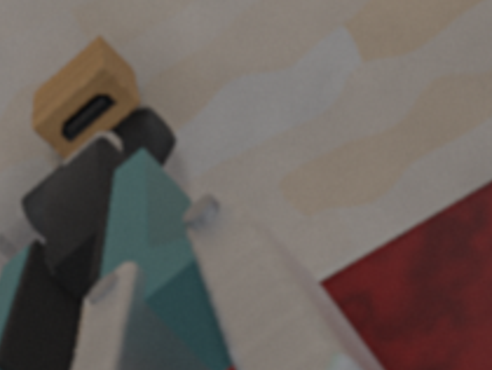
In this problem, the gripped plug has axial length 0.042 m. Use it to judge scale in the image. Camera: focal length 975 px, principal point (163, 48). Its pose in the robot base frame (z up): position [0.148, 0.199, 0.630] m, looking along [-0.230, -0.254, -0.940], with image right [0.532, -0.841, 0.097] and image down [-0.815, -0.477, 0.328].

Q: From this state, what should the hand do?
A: It's lined up and straight, so guide it straight in.

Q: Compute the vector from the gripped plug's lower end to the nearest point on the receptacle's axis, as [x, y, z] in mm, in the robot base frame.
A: [0.1, 0.0, 0.0]

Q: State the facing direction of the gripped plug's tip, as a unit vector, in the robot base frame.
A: [0.00, 0.00, -1.00]

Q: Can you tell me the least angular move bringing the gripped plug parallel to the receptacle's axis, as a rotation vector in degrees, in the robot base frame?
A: [0, 0, 0]

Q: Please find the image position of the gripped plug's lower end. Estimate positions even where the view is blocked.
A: (87, 154)

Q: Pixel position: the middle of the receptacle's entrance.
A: (86, 116)

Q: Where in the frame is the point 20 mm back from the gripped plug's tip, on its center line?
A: (90, 199)

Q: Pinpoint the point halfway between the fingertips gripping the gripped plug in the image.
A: (96, 234)

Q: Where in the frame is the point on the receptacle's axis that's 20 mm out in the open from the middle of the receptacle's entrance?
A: (88, 154)

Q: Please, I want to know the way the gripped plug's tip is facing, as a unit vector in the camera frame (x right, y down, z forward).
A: [-0.10, -0.33, 0.94]

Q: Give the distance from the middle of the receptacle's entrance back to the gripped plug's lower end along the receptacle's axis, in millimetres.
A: 19.9 mm

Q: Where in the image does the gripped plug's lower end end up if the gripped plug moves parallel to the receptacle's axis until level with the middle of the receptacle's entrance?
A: (85, 116)
